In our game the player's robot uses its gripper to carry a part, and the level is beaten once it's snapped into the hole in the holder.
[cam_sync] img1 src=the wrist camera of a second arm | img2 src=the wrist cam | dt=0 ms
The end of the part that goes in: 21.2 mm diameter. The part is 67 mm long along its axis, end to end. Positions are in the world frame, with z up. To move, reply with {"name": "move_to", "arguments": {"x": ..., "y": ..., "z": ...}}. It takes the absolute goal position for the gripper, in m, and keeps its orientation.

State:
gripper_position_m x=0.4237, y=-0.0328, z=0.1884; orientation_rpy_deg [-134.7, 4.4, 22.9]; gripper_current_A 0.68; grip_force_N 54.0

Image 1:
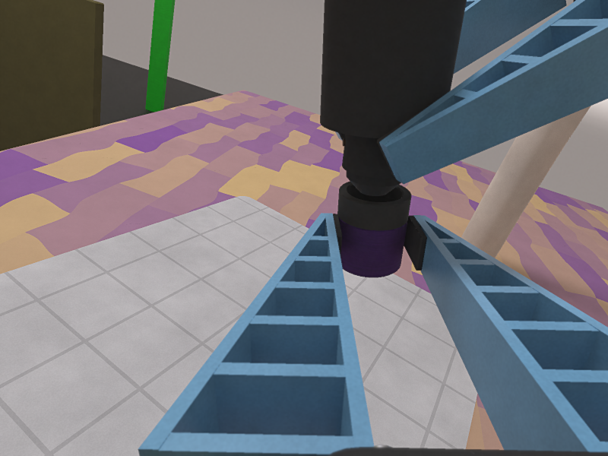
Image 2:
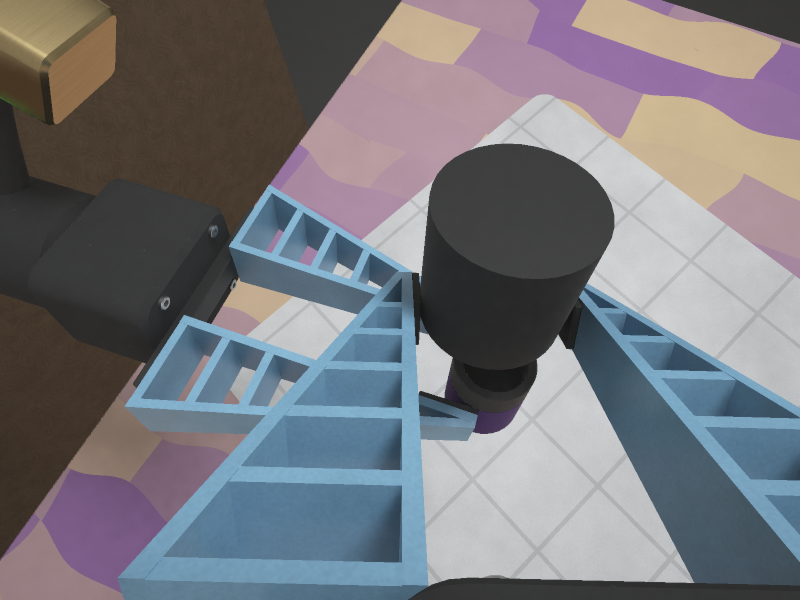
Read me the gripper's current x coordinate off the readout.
0.4237 m
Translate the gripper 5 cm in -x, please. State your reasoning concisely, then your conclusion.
Now at x=0.4237, y=-0.0328, z=0.1884
Move by x=-0.0500, y=0.0000, z=0.0000
x: 0.4237 - 0.0500 = 0.3737
y: -0.0328 + 0.0000 = -0.0328
z: 0.1884 + 0.0000 = 0.1884
=> {"name": "move_to", "arguments": {"x": 0.3737, "y": -0.0328, "z": 0.1884}}
